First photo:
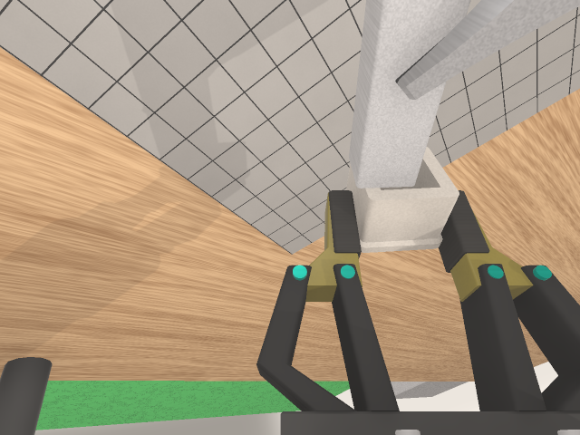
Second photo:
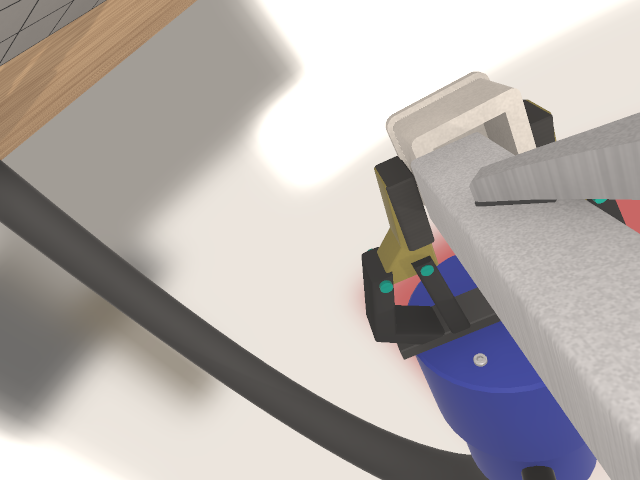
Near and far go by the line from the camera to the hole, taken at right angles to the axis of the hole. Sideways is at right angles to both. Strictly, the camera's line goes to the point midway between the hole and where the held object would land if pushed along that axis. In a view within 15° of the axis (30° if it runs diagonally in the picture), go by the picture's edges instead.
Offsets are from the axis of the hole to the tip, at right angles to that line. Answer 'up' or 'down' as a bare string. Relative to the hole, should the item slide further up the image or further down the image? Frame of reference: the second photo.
up
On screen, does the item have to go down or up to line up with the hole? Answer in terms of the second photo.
Up
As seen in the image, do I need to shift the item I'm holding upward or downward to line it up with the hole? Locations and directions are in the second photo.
upward
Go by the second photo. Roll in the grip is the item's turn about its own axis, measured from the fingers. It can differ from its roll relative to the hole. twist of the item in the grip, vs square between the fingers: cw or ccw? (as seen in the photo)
cw
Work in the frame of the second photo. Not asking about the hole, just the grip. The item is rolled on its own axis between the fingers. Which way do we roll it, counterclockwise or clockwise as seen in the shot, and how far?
Counterclockwise, 3°
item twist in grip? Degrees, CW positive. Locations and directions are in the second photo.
+3°
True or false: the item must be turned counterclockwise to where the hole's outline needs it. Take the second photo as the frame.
True
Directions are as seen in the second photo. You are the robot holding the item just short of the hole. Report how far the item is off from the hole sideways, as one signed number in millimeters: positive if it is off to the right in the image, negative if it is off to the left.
-7.2 mm
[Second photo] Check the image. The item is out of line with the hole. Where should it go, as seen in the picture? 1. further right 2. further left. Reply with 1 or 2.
1
